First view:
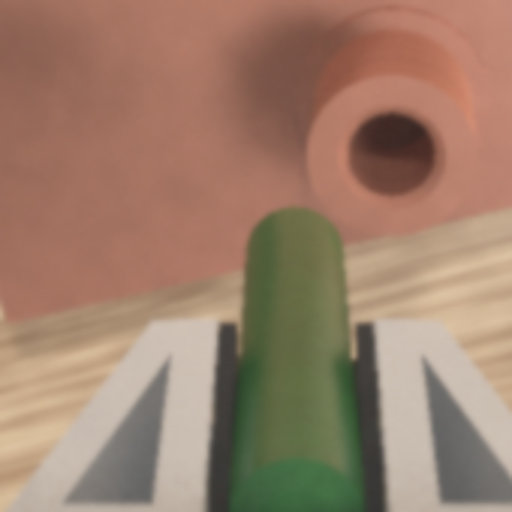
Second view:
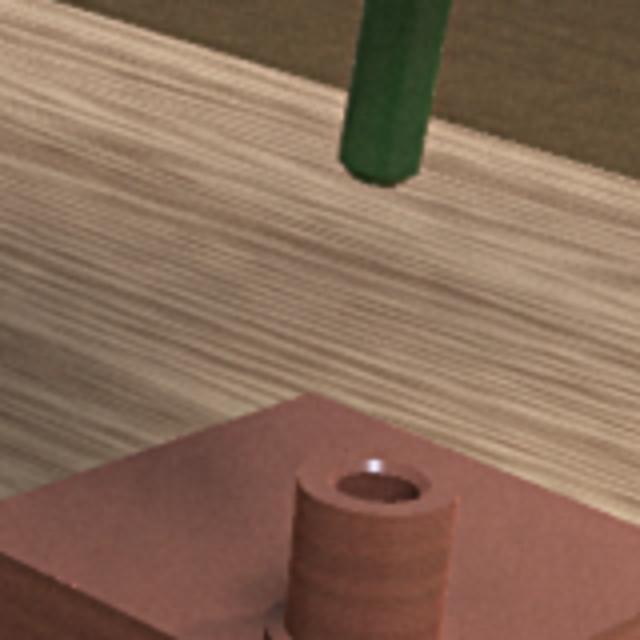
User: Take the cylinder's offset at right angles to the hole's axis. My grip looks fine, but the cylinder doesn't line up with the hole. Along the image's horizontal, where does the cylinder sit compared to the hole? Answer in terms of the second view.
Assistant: To the left of it.
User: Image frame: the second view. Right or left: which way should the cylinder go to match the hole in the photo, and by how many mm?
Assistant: Right, 3.4 mm
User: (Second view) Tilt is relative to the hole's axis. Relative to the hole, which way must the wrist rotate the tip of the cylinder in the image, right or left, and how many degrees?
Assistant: Right, 4.5 degrees
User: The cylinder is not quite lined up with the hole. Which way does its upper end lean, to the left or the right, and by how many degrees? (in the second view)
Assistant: To the right, 4.5°
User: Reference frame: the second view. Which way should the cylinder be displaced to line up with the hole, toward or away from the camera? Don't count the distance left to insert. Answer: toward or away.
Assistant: toward
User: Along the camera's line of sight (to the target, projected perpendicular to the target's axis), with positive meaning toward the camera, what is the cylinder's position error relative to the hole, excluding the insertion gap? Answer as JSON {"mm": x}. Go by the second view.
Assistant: {"mm": -7.3}
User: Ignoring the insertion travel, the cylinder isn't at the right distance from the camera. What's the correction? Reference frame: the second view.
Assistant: Bring it closer to the camera.
